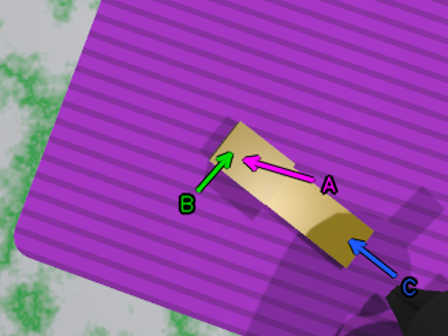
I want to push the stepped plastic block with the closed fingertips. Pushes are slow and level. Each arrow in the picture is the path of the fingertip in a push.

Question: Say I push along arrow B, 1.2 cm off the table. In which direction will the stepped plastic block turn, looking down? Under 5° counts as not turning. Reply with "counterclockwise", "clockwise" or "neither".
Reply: clockwise
